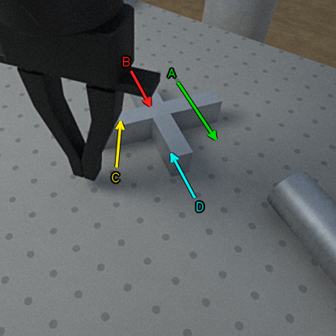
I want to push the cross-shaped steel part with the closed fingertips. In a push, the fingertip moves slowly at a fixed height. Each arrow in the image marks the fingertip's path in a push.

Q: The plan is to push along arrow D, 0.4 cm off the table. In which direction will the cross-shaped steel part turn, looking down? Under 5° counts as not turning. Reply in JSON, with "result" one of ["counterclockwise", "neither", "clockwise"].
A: {"result": "neither"}

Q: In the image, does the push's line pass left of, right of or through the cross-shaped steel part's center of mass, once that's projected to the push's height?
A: Through it

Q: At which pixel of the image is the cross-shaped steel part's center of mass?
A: (157, 120)

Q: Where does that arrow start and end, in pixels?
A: From (194, 197) to (171, 154)
